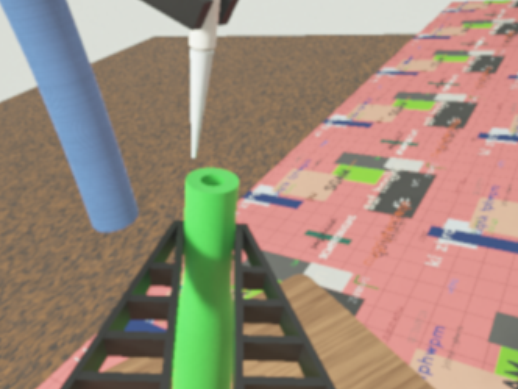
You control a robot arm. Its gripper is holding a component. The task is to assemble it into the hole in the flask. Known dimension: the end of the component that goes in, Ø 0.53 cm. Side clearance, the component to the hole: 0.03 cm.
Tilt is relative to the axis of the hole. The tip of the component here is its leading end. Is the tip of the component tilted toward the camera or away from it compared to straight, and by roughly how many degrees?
Toward the camera, 2.1°
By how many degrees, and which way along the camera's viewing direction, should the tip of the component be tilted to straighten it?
2.1° away from the camera
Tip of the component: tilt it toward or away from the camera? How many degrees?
Away, 2.1°
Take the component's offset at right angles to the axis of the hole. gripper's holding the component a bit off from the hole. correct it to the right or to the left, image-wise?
to the right
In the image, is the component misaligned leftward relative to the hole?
Yes
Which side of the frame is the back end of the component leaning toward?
Right
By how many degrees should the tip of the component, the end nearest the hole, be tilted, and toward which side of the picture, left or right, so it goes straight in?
2.3° to the right
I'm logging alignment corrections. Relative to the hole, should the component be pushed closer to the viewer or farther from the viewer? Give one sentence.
It should be pushed closer to the viewer.
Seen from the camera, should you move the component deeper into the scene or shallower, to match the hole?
Shallower
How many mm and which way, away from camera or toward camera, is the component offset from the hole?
8.4 mm away from the camera.
